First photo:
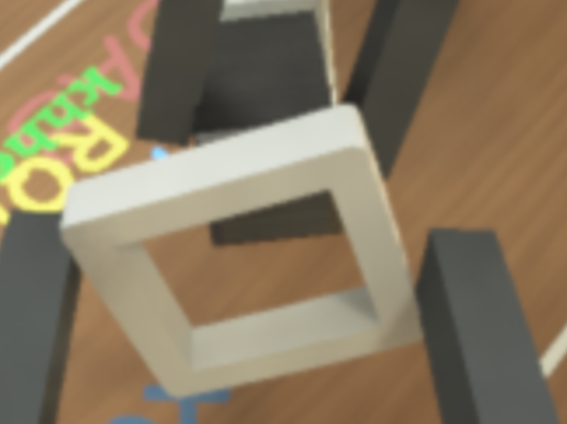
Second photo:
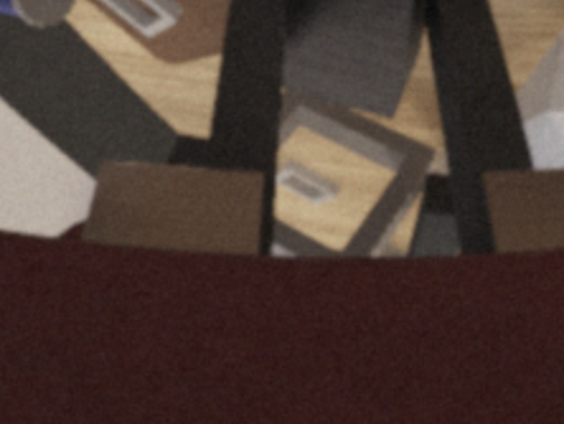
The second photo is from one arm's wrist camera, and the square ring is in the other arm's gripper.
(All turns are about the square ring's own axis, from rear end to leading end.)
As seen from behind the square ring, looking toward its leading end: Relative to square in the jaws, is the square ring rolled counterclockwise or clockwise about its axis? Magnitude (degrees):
23° counterclockwise
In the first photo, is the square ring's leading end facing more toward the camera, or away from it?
away
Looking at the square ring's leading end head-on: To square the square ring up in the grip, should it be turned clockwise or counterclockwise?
counterclockwise
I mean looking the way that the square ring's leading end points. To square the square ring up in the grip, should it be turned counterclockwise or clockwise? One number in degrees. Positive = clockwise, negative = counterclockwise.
23
